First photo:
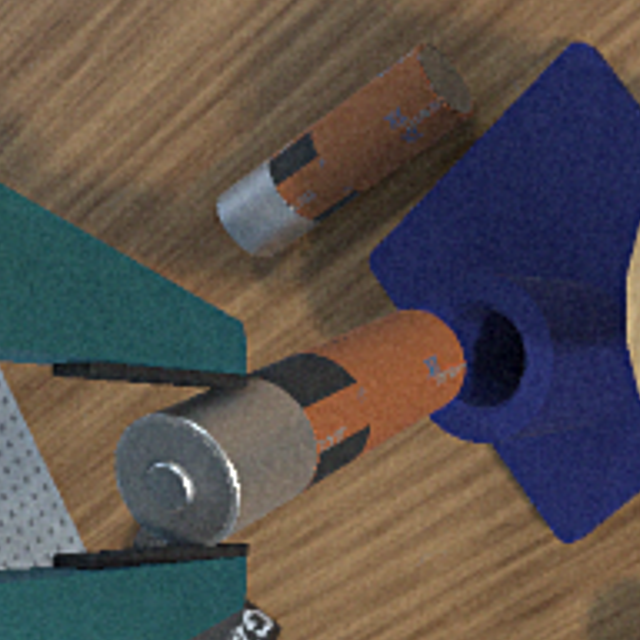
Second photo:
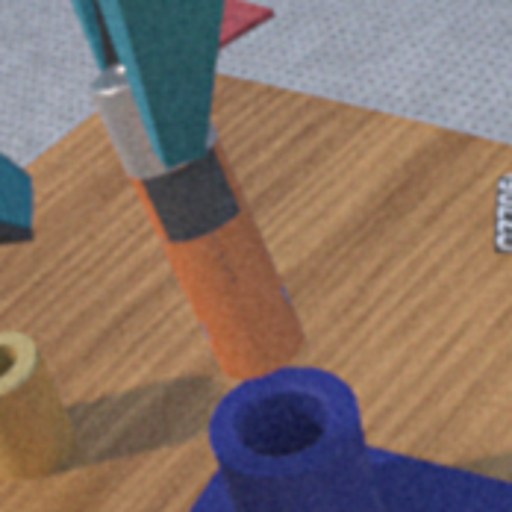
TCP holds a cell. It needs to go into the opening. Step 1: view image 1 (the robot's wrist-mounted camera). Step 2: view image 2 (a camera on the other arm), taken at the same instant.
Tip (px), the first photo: (418, 359)
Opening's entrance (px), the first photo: (478, 358)
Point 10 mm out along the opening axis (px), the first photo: (448, 359)
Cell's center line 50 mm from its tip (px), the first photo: (246, 447)
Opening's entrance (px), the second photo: (282, 419)
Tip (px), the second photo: (263, 352)
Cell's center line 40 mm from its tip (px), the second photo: (186, 183)
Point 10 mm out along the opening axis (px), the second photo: (273, 385)
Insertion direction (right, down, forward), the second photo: [0.08, 0.66, 0.74]
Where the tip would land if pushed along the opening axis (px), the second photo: (282, 419)
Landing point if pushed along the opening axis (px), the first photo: (478, 357)
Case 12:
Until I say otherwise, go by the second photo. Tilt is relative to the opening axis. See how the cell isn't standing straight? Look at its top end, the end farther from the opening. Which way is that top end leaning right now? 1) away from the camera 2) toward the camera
1
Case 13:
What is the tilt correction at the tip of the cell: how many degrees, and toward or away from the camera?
11° away from the camera
